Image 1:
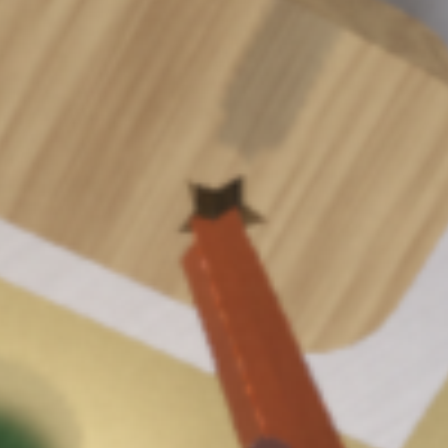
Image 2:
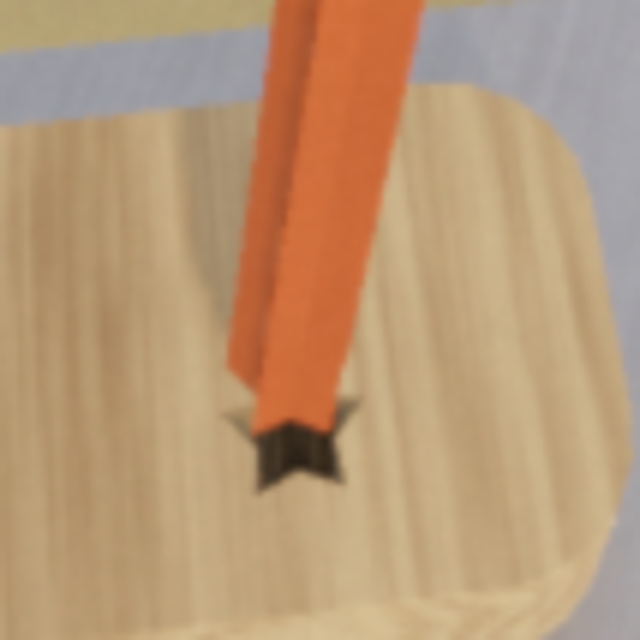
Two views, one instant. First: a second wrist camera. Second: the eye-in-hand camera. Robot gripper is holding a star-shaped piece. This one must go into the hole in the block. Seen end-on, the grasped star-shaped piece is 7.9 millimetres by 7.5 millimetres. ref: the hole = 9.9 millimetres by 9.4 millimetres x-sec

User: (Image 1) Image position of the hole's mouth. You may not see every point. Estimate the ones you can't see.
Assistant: [220, 212]
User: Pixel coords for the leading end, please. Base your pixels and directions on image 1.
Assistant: [215, 240]
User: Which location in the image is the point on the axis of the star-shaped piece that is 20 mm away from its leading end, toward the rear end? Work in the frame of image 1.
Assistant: [245, 316]
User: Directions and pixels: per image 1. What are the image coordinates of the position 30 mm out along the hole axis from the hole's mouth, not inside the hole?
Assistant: [205, 348]
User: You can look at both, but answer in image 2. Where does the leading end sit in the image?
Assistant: [286, 388]
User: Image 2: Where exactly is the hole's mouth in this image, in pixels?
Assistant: [294, 429]
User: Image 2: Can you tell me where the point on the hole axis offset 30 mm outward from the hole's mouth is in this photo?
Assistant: [282, 258]
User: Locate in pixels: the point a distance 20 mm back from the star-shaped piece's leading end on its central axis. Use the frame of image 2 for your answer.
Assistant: [317, 218]
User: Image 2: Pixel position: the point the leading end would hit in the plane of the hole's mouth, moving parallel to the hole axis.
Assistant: [289, 426]
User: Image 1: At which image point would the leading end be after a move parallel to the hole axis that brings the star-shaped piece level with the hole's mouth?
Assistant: [219, 209]
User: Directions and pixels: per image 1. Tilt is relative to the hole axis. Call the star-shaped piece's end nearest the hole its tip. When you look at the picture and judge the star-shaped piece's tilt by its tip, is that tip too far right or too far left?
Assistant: The tip is too far left.
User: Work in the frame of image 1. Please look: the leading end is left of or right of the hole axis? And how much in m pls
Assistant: 0.0002 m left
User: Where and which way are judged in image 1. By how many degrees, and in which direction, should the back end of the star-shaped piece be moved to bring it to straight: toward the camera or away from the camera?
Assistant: 5°, away from the camera
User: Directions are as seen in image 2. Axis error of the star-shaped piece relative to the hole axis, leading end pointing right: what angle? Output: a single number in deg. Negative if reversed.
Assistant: -7
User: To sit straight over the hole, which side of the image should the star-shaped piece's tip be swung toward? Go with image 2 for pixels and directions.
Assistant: Right
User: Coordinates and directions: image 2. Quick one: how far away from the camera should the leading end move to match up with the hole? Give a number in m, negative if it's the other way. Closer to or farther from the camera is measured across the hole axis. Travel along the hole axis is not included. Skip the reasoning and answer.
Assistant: -0.0002
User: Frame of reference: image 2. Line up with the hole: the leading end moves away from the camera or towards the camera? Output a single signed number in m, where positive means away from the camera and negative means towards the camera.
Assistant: -0.0002
